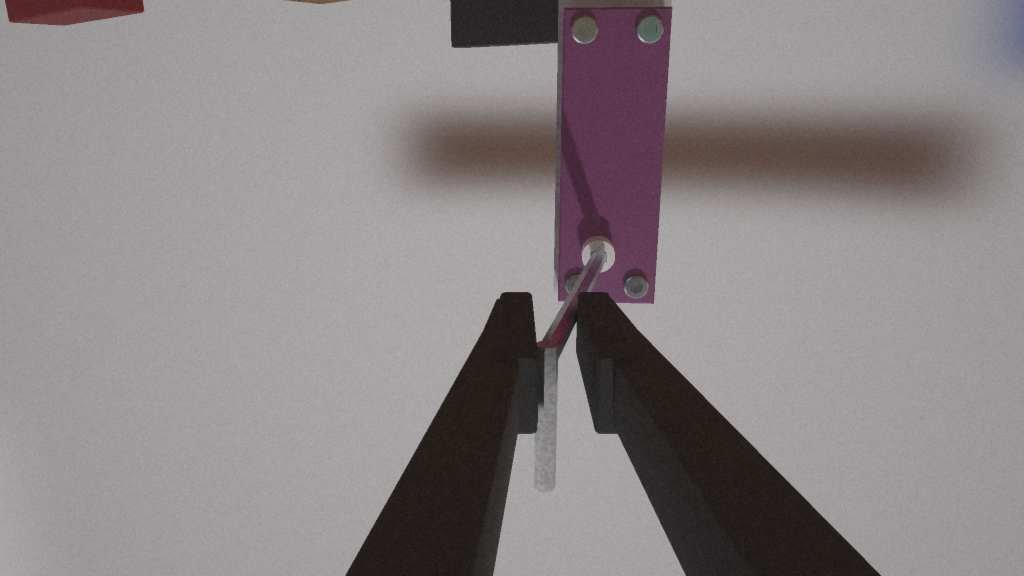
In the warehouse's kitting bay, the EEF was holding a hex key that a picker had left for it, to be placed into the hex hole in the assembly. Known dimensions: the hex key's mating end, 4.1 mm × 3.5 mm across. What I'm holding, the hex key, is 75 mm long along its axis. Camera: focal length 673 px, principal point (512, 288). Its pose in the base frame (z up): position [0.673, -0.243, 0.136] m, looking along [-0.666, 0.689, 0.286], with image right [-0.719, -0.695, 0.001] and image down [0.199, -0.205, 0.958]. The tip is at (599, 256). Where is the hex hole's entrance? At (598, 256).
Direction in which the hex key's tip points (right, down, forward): [0.24, -0.28, 0.93]
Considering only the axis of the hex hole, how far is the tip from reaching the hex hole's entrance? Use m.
Can't tell exactly when looking along the axis: about 0.0000 to 0.0180 m. A side view would settle it.
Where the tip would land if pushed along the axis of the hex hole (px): (599, 255)
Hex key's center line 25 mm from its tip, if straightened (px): (604, 281)
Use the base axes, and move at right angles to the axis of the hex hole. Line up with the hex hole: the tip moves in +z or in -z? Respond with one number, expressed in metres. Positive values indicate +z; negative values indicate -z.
+0.0004
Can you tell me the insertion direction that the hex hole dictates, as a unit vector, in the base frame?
[-0.75, 0.66, 0.00]
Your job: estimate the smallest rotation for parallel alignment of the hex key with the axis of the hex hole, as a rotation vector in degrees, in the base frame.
[0, 0, -9]
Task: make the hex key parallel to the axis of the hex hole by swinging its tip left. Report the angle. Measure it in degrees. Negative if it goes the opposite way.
+9.3
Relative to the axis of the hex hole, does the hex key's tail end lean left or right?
Left
